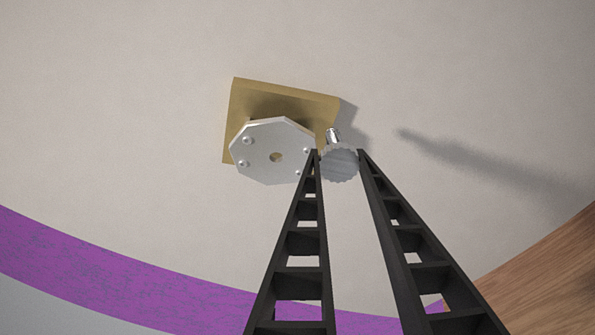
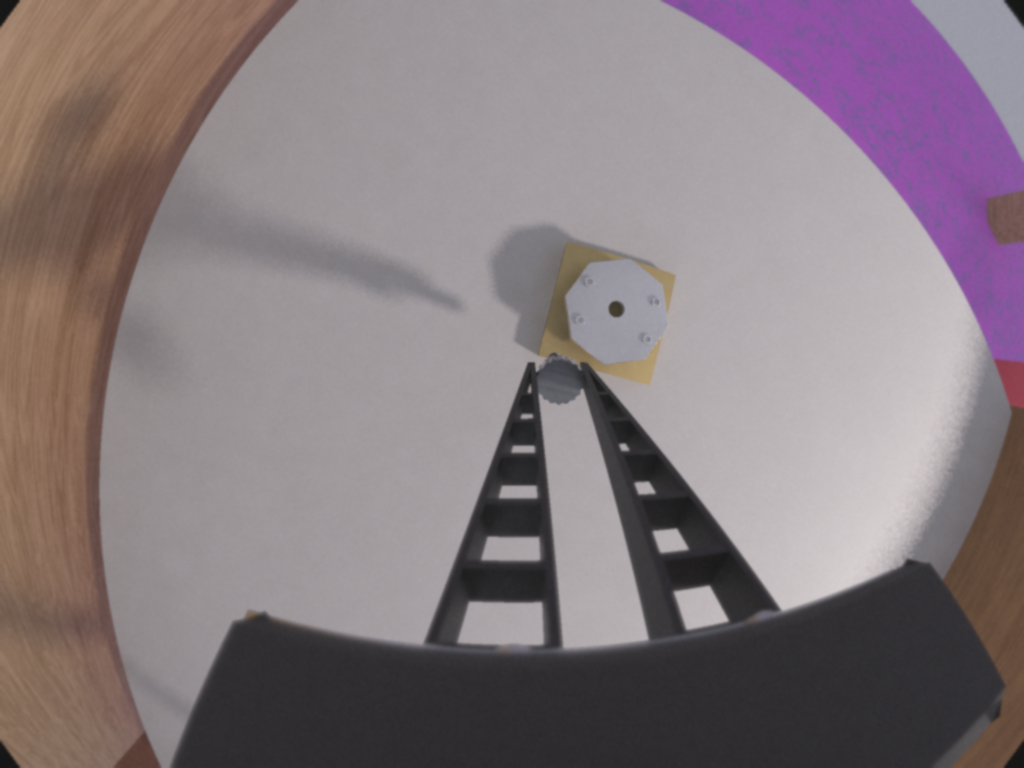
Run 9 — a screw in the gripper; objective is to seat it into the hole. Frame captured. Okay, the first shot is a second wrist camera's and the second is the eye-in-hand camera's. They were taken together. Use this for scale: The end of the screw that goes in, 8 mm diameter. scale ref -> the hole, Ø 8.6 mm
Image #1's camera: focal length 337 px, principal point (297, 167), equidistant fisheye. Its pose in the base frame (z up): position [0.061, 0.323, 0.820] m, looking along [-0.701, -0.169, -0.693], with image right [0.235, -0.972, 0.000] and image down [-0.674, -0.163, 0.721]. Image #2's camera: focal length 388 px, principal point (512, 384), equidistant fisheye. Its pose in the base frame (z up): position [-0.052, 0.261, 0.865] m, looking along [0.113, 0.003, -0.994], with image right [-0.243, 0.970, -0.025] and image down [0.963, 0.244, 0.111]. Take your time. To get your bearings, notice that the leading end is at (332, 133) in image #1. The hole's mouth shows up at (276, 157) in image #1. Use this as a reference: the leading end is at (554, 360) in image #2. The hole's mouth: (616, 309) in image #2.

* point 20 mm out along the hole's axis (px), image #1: (274, 182)
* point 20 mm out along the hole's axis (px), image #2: (627, 305)
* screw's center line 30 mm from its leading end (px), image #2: (559, 381)
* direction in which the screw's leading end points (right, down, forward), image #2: [0.04, -0.33, 0.94]
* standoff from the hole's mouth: 8.0 mm
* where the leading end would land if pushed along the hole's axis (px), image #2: (553, 359)
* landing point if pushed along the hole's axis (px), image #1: (331, 124)
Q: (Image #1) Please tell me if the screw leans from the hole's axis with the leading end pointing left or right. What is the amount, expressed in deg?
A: left, 1°
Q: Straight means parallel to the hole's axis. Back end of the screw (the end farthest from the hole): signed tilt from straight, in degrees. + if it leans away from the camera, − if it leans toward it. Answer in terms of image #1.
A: -13°
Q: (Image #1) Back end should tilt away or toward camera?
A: away
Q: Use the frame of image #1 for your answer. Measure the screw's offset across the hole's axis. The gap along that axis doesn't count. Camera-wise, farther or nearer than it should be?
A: Nearer
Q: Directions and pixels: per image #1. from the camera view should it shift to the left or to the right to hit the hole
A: to the left
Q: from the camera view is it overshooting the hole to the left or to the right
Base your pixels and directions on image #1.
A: to the right
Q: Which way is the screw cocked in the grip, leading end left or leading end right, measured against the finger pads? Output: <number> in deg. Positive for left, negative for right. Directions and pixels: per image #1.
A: +1
